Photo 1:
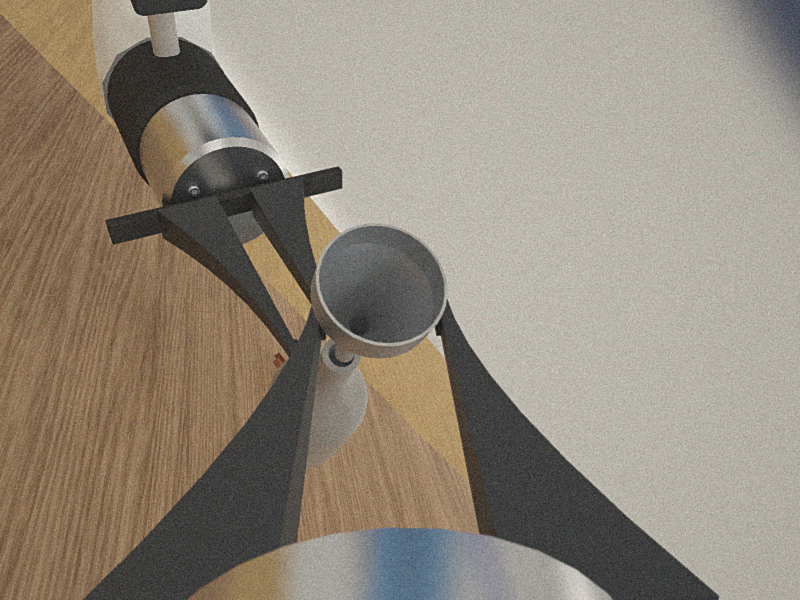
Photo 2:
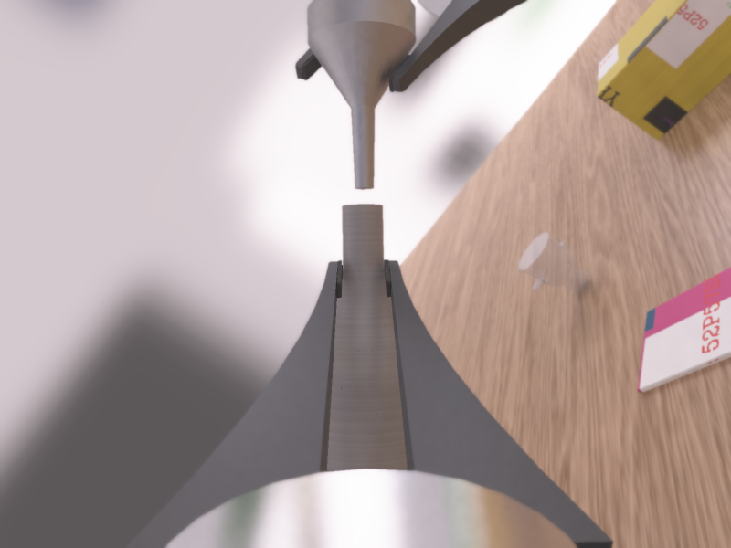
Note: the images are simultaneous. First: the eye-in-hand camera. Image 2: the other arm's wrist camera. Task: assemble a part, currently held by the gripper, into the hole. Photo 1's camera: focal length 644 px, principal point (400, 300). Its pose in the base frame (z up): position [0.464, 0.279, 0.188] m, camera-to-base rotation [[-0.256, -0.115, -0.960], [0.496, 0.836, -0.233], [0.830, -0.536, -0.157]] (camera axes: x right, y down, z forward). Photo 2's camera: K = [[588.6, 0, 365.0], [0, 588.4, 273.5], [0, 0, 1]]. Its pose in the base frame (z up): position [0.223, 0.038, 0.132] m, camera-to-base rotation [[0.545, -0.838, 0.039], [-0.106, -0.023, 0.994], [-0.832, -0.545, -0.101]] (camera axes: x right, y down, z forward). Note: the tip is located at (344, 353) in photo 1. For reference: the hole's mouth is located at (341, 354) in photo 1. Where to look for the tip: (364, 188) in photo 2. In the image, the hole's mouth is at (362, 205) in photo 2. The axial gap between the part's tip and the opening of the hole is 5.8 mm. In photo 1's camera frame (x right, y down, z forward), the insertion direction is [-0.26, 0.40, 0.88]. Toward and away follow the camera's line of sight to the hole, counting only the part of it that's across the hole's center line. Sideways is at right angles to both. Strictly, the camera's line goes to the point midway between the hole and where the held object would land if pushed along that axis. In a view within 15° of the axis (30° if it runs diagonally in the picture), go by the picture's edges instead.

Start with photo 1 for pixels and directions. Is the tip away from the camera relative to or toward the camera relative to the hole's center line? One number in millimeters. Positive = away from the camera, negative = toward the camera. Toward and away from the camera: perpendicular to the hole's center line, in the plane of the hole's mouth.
-2
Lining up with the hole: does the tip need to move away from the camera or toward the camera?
Away
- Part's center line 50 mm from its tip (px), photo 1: (376, 294)
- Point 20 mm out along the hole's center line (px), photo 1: (352, 334)
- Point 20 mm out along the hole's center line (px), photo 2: (361, 144)
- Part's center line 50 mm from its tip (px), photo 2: (361, 36)
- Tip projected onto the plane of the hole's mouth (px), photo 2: (364, 206)
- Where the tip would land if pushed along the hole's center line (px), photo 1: (341, 358)
